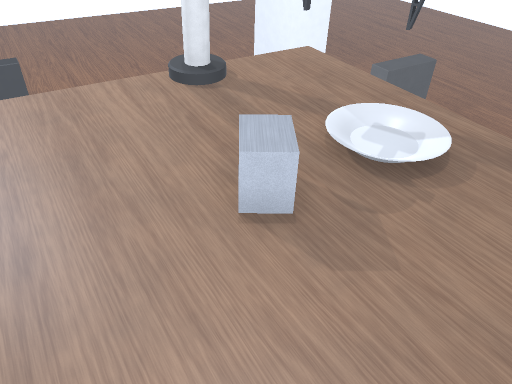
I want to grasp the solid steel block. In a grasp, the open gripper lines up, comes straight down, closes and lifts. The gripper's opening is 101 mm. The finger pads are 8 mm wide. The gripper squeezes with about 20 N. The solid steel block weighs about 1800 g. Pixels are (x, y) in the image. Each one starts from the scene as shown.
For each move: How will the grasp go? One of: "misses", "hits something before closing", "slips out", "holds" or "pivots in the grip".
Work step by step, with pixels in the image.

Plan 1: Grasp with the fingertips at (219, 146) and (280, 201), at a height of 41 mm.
Way in: clear.
The fingers overlap it by 25 mm from their tips.
They meet a corner or a slope.
That's too steep for friction to hold.
Answer: slips out

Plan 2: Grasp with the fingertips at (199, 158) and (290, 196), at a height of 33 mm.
Way in: clear.
The fingers overlap it by 33 mm from their tips.
They meet a corner or a slope.
That's too steep for friction to hold.
Answer: slips out
